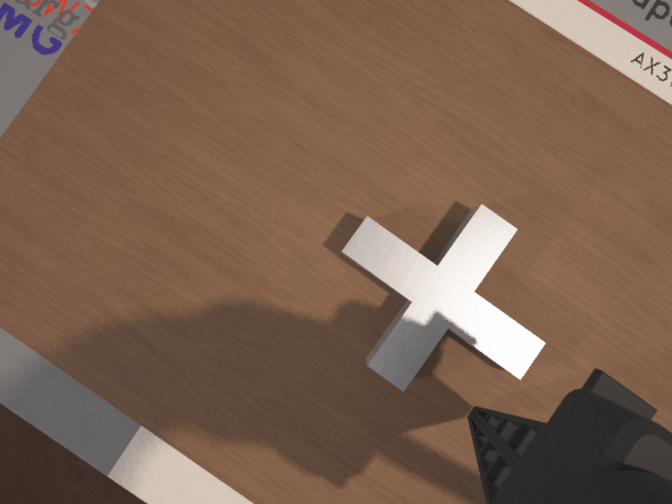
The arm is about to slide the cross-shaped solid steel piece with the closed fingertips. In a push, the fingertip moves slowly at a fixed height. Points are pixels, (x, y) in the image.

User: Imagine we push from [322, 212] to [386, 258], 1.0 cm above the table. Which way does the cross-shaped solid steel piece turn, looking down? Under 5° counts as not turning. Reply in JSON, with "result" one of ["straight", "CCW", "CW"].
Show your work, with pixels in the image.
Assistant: In the image, it goes mostly right.
The center of mass is at [439, 295].
The push's line passes through the center of mass.
Pushing right, through the center of mass, slides it with almost no turn.
Answer: {"result": "straight"}
